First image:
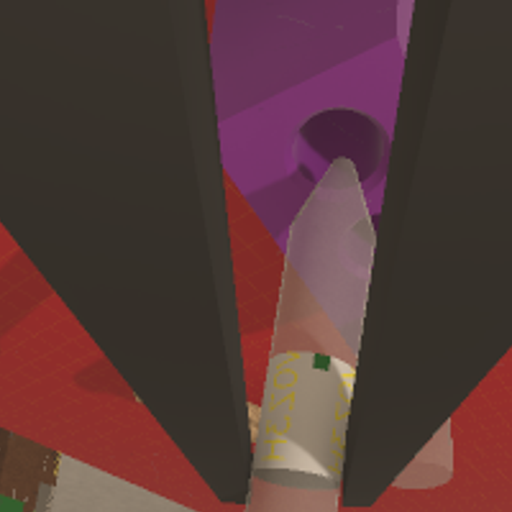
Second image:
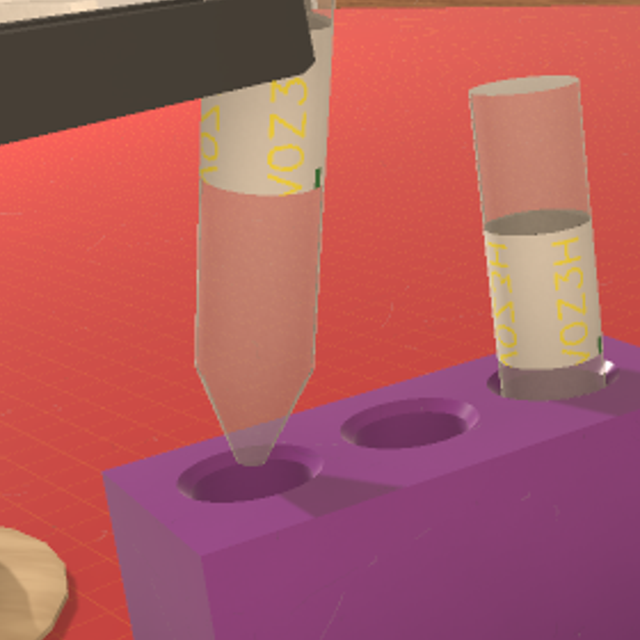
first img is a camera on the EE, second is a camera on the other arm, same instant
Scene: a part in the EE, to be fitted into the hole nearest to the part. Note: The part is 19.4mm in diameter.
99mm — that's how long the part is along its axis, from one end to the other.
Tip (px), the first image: (343, 165)
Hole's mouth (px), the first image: (337, 158)
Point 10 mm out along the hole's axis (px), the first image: (336, 192)
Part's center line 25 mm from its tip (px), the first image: (327, 267)
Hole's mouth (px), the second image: (250, 472)
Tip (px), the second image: (250, 459)
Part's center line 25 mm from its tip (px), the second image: (256, 321)
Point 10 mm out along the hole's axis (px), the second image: (241, 416)
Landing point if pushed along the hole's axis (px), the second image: (252, 468)
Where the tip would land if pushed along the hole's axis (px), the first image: (343, 159)
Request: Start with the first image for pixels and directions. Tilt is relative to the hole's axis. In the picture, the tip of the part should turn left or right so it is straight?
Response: left
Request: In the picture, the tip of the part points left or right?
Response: right
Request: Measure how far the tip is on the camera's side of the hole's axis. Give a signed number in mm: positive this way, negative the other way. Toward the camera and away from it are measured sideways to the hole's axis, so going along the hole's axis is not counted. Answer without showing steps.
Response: -0.3
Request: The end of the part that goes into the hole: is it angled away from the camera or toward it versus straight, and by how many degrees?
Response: Toward the camera, 11°
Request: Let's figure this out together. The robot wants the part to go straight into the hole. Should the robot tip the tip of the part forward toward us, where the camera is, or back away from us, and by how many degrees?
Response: Back away from us, 11 degrees.
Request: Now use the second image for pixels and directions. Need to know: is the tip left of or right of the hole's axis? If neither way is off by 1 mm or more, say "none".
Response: none
